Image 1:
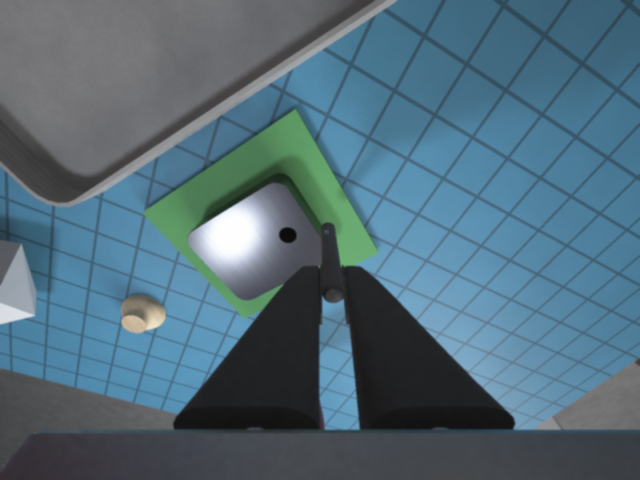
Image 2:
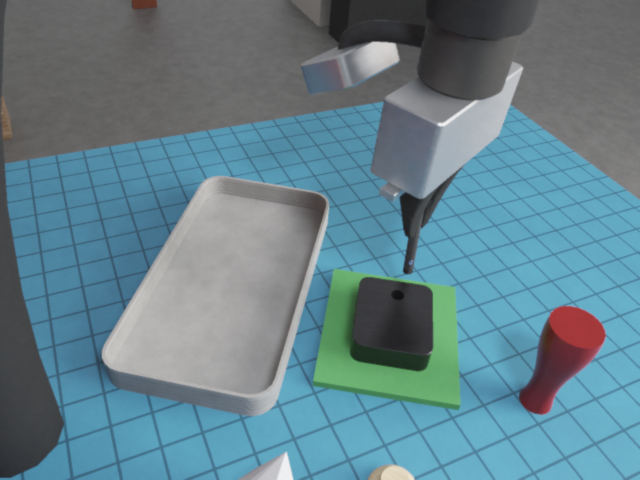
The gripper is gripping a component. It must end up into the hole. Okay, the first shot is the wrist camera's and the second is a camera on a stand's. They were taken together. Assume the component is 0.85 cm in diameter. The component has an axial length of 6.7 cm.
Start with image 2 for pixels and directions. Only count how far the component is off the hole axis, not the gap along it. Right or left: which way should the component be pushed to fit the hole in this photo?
It should be pushed to the left.
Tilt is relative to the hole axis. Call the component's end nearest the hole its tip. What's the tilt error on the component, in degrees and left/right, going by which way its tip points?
3° right
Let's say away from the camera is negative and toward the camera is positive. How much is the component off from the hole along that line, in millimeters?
-25 mm
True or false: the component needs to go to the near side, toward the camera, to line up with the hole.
True
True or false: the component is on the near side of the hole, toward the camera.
False
